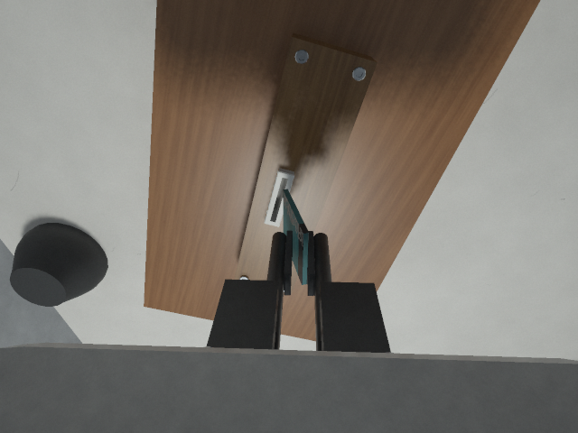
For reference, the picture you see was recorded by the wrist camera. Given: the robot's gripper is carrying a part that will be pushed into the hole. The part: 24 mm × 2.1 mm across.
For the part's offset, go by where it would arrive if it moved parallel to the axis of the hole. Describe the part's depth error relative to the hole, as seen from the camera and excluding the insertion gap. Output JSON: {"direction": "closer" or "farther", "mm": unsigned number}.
{"direction": "closer", "mm": 2.9}
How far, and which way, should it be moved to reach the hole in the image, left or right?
3.6 mm left
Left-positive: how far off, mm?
-3.6 mm
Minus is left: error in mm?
3.6 mm
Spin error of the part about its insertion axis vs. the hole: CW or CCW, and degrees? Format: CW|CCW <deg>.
CCW 14.8
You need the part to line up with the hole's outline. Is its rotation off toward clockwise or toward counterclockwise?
It's off toward counterclockwise.
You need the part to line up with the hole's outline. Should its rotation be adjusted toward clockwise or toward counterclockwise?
It should be adjusted toward clockwise.
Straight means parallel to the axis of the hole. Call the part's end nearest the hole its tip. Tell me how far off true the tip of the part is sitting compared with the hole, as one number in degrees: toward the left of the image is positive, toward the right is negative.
15.4°
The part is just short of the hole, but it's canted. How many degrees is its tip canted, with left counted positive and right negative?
+15.4°
